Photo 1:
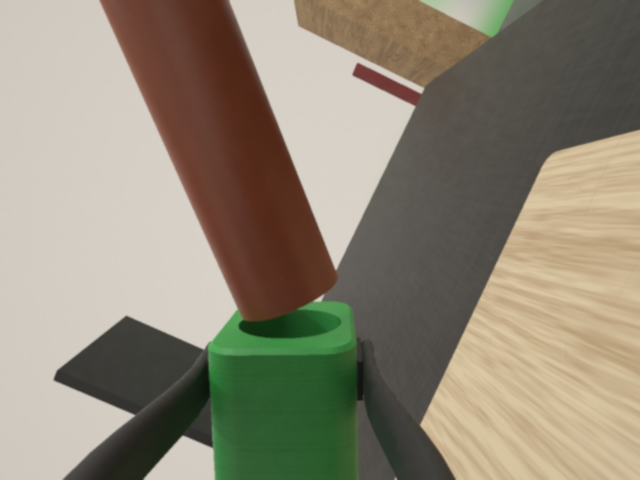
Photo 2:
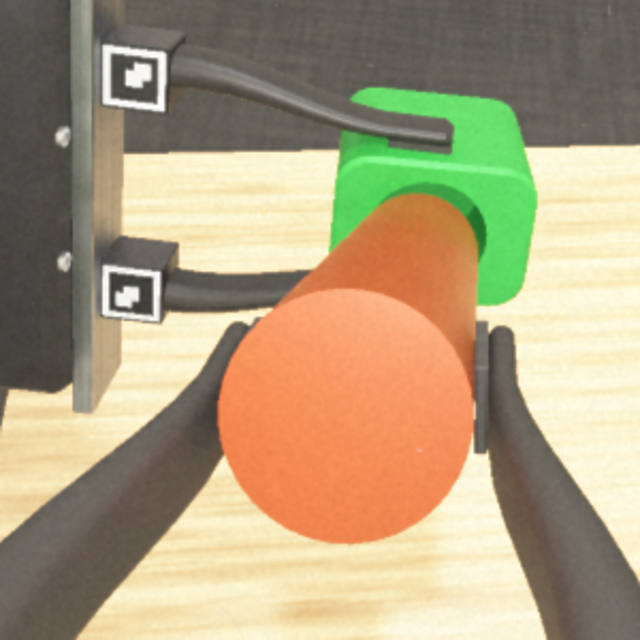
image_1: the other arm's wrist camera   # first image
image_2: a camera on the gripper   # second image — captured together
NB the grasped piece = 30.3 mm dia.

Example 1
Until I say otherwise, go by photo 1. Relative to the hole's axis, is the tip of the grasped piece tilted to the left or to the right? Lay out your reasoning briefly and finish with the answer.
Tip at (289, 294)
50 mm back along its center line: (220, 130)
If it were straight, that would be at (284, 118)
The difference has a component of 63.5 px to the left
At about 3.67 px/mm, that's 63.5 / 3.67 = 17.3 mm
Its rear end leans asin(17.3 / 50) = 20° that way, so its tip points to the right
Answer: Right
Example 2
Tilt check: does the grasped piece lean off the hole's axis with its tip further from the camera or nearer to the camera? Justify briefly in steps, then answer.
If it were straight, the grasped piece would be seen about 77° from end-on
It's seen about 73° from end-on
Its rear end leans 77 - 73 = 4° nearer to the camera, so its tip points further from the camera
Answer: Further
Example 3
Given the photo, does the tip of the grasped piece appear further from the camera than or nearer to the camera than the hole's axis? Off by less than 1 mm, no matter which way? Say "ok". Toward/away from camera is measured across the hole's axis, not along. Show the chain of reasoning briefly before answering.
Photo 1: tip at (289, 294), hole at (290, 322)
Photo 2: tip at (416, 255), hole at (426, 237)
Let g be the gap along the axis, d the offset away from photo 1's camera, and s the offset to the right in photo 1
s ≈ 0.1 mm
In photo 1 it looks 8.0 mm out along the axis: 0.96 g + 0.28 d = 8.0
In photo 2 it looks -2.7 mm across the axis (right is positive): 1.0 d - 0.05 s = -2.7
Solving: g = 9.1 mm, d = -2.7 mm
Answer: Nearer
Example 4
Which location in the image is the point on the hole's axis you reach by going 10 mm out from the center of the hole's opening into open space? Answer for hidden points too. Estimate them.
(289, 289)
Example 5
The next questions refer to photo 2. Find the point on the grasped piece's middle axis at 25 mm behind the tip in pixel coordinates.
(409, 272)
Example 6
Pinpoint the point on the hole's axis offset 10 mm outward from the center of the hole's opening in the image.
(427, 256)
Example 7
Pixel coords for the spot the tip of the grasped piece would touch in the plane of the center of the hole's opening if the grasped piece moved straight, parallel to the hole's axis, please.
(415, 238)
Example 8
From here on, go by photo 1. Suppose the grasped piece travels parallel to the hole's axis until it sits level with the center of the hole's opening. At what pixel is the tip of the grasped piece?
(290, 325)
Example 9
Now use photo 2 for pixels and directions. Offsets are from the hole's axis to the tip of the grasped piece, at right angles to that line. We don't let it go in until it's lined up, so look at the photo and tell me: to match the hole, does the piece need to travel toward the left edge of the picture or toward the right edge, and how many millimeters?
Toward the right edge, 2.7 mm
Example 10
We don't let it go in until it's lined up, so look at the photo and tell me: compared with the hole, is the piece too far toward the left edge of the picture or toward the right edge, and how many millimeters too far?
Toward the left edge, 2.7 mm
